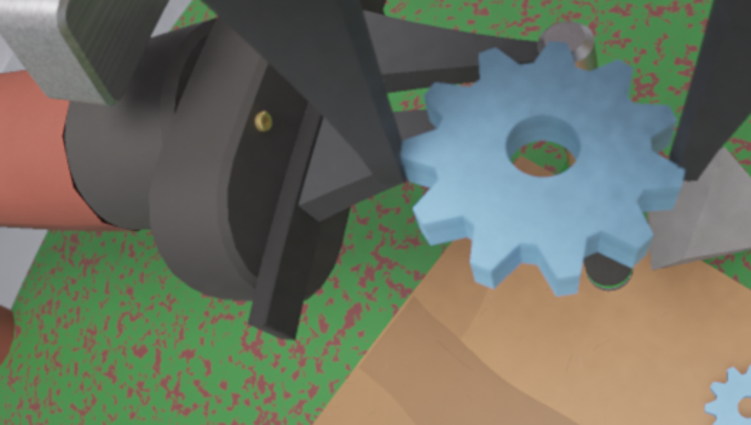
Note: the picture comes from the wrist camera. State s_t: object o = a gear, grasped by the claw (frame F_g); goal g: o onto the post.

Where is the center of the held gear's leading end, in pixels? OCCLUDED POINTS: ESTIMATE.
(542, 169)

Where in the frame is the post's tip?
(564, 37)

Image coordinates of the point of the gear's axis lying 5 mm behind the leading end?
(542, 154)

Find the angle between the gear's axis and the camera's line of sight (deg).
32

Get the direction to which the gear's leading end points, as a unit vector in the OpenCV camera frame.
[0.01, 0.43, 0.90]

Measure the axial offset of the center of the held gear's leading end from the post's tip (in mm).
5.8

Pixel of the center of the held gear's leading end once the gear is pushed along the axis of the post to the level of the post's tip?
(547, 184)

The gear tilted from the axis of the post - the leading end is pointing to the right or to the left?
Left

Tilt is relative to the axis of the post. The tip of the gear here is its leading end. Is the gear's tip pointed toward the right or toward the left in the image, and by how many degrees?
Toward the left, 10°

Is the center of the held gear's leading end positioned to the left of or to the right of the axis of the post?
Left

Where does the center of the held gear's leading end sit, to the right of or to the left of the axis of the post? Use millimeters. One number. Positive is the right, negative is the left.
-10.6

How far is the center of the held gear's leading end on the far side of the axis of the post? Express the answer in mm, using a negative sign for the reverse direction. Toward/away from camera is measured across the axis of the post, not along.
-35.0

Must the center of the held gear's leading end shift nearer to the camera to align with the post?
No

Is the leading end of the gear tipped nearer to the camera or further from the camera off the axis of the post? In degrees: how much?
1° nearer
